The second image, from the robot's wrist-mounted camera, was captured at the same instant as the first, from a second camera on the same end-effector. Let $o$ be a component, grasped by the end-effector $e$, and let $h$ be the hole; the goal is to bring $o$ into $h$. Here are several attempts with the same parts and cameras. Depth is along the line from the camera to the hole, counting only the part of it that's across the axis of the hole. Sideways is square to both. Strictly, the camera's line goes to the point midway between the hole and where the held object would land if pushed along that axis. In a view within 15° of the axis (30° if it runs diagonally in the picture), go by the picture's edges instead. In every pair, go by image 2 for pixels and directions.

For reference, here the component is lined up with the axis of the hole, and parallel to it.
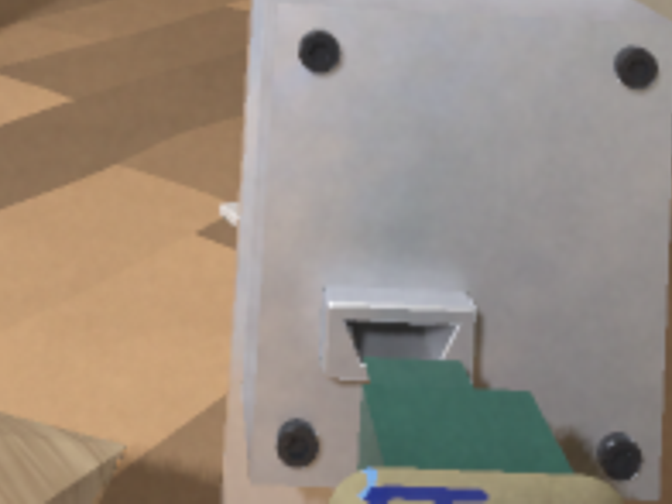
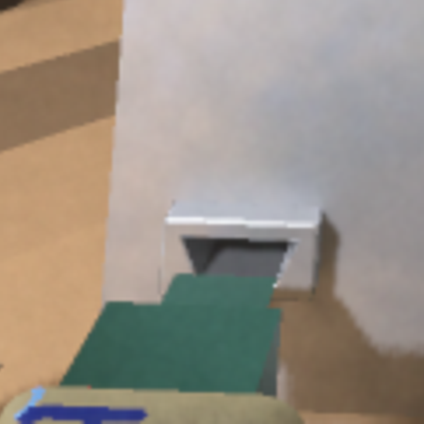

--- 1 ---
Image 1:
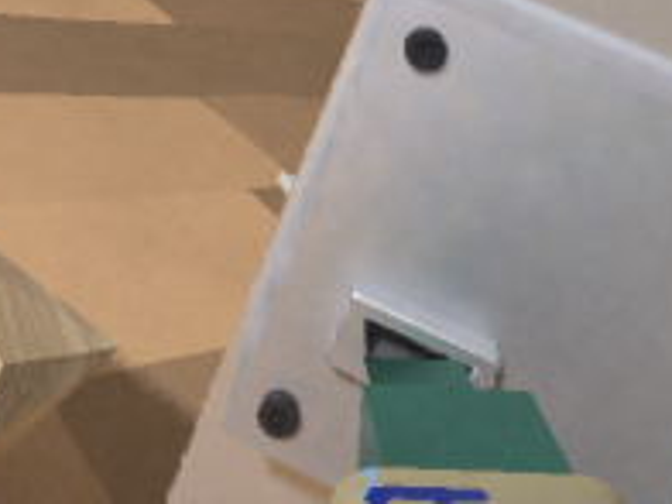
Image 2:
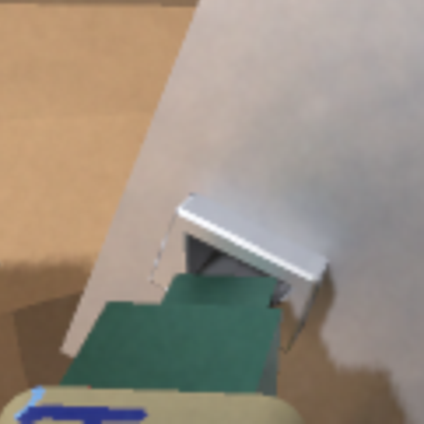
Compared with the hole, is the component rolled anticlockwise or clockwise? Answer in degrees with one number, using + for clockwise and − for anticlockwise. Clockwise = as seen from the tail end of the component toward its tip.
-18

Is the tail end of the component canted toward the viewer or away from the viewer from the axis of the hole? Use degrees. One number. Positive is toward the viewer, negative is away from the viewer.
6

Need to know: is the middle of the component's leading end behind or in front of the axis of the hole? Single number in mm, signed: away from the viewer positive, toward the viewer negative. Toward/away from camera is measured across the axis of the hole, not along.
0.5

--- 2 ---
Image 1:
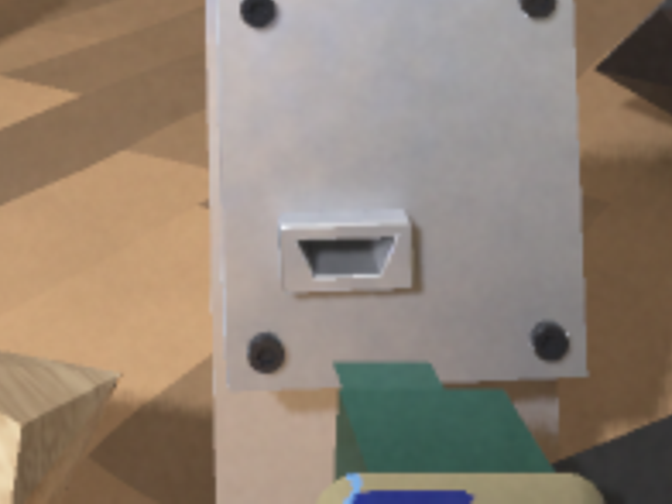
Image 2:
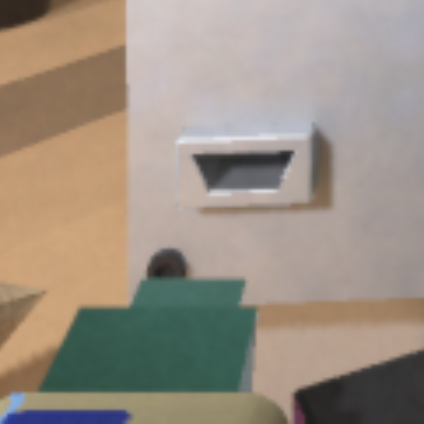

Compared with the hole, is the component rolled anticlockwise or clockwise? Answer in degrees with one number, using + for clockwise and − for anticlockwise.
5

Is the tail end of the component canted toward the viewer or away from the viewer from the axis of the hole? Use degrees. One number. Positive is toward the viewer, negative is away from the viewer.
2

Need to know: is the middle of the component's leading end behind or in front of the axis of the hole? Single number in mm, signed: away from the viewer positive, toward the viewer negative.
1.7

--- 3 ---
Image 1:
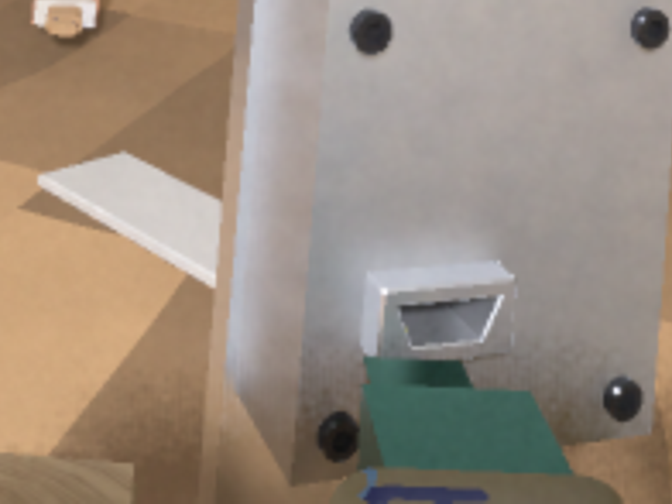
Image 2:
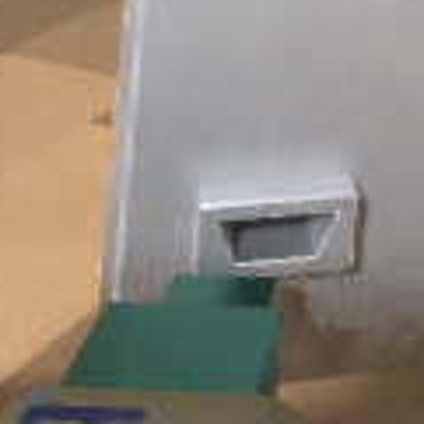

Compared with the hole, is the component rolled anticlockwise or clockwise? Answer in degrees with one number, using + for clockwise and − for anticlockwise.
-1

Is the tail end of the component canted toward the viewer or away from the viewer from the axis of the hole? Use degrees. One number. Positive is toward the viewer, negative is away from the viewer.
6

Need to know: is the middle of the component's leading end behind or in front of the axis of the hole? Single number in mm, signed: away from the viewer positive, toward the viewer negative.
2.8
